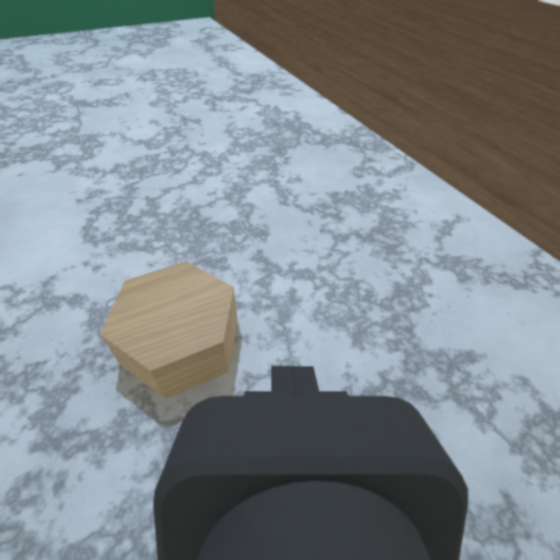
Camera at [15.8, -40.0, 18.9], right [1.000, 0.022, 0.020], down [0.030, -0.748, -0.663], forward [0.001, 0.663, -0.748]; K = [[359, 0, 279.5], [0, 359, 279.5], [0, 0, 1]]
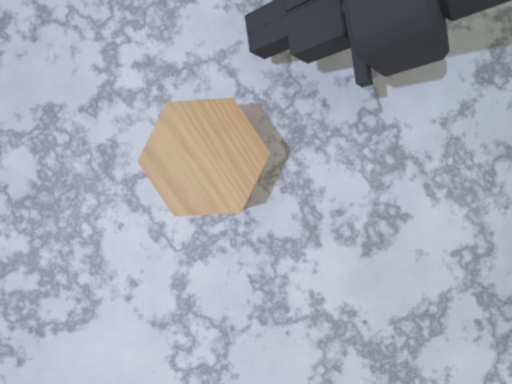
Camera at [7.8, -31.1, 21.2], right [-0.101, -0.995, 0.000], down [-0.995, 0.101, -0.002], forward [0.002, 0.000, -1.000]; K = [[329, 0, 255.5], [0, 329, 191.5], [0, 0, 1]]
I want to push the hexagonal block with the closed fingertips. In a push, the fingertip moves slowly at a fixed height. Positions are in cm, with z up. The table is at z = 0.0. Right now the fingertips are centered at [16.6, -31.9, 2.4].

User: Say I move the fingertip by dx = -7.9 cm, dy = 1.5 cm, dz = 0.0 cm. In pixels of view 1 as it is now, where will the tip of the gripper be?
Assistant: [141, 348]

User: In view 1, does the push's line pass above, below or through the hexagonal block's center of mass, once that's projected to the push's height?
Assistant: Below it

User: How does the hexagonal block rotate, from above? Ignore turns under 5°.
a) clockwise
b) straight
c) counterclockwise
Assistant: a

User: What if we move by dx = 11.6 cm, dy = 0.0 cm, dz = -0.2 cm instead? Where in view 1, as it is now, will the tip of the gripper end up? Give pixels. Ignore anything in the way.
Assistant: [524, 388]
